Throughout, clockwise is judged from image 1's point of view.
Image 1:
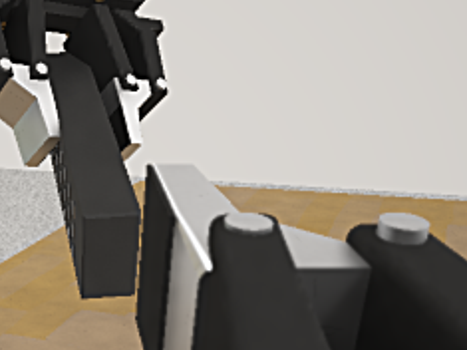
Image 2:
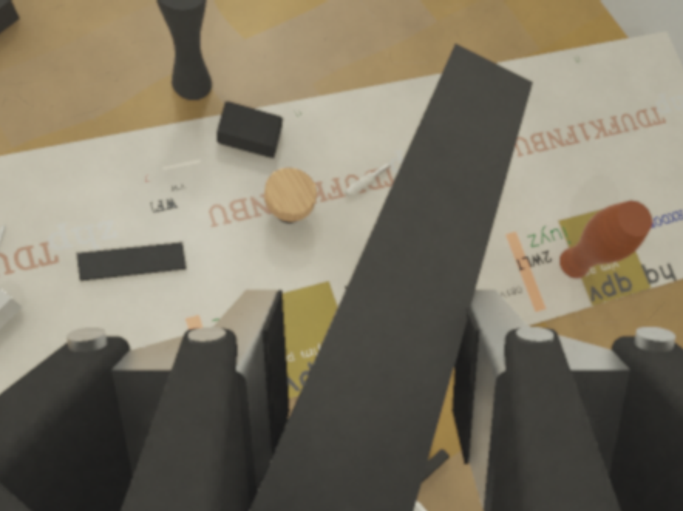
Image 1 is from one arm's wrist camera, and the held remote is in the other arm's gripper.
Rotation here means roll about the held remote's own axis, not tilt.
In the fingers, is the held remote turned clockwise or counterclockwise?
counterclockwise
